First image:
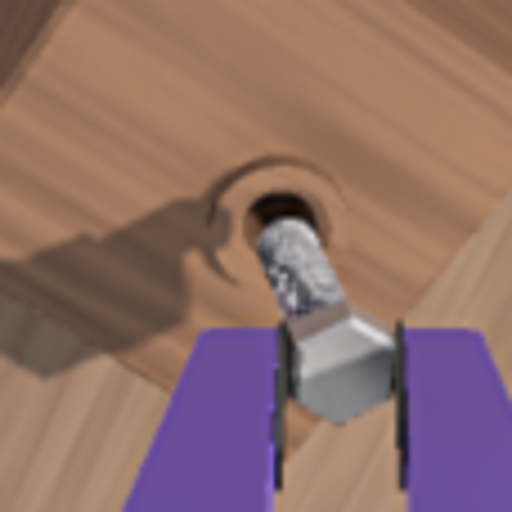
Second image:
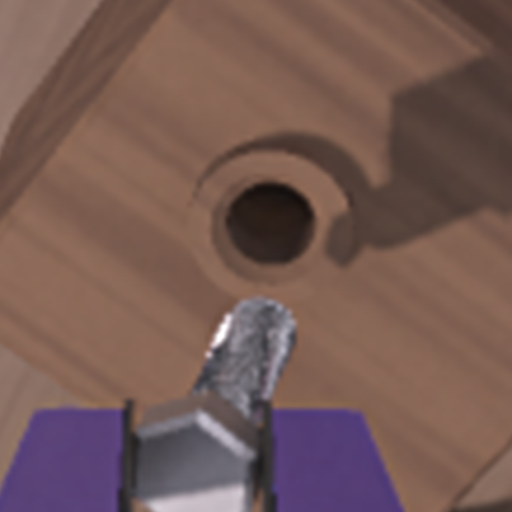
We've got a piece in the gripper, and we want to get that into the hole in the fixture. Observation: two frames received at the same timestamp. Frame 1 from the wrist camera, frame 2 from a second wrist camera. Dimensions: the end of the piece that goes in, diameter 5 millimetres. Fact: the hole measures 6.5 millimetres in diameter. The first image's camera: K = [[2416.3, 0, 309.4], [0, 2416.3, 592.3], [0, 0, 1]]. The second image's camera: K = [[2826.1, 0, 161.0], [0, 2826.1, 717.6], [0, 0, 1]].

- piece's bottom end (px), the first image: (286, 246)
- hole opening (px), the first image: (280, 231)
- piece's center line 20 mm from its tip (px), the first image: (340, 362)
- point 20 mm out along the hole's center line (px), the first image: (298, 340)
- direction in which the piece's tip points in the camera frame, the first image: [-0.21, -0.54, 0.82]
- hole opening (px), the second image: (270, 229)
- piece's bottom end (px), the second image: (262, 329)
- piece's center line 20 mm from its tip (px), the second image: (198, 462)
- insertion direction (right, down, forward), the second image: [0.10, -0.54, 0.83]
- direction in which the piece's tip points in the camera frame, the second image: [0.23, -0.53, 0.82]
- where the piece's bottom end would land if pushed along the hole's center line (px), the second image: (272, 270)
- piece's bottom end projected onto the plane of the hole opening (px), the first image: (277, 196)
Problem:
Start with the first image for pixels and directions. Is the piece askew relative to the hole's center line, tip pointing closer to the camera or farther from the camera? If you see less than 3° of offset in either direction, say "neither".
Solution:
neither
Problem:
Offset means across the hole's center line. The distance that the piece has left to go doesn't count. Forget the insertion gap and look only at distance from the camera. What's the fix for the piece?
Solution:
Move it away from the camera.
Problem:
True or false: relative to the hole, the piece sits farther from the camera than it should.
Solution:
False
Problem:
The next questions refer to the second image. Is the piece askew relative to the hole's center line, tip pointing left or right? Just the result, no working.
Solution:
right
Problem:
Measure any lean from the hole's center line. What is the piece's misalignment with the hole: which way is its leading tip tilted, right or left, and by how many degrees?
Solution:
Right, 7 degrees
